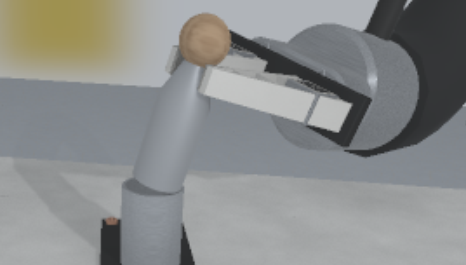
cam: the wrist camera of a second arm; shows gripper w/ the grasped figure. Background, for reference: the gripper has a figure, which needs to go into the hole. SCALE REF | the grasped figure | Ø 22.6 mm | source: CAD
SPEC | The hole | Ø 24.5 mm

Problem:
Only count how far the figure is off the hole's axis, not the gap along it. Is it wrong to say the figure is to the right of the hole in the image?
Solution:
No
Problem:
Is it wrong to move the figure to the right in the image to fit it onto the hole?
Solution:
Yes
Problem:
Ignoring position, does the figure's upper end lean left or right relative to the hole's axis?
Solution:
Right
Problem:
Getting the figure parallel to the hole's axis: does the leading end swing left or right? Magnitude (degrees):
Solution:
Right, 16°
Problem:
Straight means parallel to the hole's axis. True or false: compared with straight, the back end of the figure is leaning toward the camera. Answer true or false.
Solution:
true
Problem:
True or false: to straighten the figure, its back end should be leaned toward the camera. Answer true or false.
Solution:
false
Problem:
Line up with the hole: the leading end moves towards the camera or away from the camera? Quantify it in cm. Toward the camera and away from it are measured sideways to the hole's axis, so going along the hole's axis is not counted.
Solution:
Can't tell exactly from this view: probably between 0.4 cm towards and 0.6 cm away. I'd look again from closer, or from another side.
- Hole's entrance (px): [152, 185]
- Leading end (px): [156, 180]
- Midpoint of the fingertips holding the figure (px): [187, 69]
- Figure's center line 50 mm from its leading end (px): [194, 69]
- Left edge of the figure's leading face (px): [133, 173]
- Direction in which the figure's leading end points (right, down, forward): [-0.31, 0.84, 0.45]
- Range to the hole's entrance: 25.1 cm
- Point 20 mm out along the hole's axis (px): [154, 141]
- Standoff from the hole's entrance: 0.4 cm
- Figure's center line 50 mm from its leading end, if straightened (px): [161, 62]
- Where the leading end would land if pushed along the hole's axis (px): [156, 188]
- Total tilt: 16°
